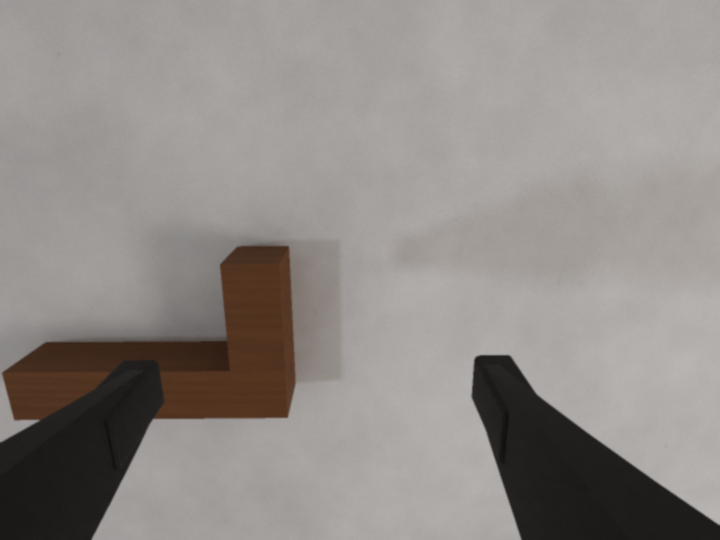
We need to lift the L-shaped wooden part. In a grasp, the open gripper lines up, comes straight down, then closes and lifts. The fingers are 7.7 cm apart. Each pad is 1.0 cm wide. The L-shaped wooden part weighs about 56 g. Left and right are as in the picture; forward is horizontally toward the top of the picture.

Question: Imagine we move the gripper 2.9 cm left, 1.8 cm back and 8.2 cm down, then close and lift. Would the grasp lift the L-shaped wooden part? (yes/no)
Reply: yes

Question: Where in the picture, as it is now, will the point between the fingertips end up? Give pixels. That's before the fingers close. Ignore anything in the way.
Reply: (266, 318)

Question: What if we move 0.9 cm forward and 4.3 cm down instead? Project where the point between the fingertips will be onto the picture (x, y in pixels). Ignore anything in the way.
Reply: (326, 289)

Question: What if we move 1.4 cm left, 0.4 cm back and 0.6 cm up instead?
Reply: (258, 409)

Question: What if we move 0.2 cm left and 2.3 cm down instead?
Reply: (317, 339)

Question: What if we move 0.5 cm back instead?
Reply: (318, 398)
